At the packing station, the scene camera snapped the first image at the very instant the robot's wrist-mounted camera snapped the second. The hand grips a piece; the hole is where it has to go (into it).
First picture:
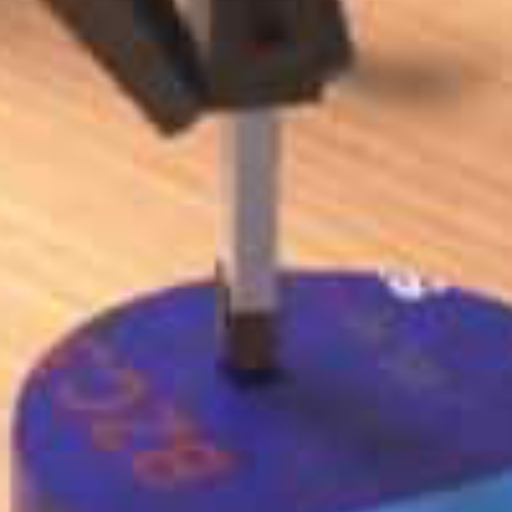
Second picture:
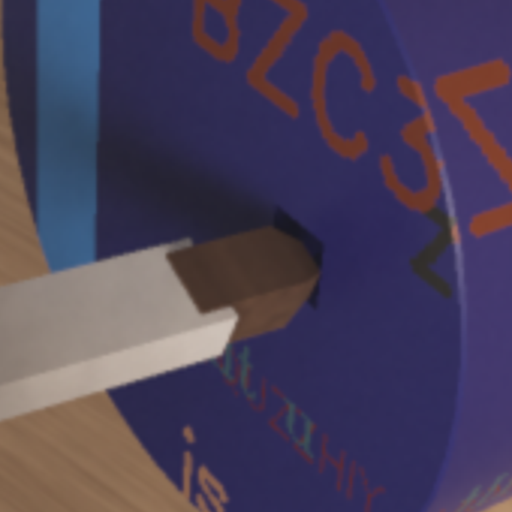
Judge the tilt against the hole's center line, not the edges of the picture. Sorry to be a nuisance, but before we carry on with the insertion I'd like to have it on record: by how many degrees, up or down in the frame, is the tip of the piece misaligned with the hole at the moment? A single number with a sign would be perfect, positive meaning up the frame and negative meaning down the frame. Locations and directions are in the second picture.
-3°

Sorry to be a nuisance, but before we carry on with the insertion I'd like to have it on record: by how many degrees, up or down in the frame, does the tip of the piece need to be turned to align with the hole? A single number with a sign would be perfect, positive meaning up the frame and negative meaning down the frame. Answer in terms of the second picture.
+3°

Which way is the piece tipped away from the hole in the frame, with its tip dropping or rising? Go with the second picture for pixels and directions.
dropping

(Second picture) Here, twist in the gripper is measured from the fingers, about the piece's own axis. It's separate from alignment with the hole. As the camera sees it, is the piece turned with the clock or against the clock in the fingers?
with

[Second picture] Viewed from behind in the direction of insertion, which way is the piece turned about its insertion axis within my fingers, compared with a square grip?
Clockwise

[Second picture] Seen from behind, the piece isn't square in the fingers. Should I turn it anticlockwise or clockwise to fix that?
anticlockwise

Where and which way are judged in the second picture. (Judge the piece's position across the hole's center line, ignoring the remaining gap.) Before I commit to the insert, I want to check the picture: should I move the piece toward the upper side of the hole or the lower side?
Move it toward the upper side in the picture.

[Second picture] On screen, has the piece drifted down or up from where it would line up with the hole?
Down

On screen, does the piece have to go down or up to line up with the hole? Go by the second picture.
Up

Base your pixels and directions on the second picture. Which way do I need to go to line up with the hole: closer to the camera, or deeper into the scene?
Deeper into the scene.

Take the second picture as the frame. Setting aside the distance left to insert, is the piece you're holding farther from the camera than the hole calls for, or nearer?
Nearer

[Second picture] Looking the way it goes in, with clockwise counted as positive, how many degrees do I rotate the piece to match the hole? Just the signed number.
-19

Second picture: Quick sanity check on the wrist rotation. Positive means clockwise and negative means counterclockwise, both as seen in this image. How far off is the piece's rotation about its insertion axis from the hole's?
19°
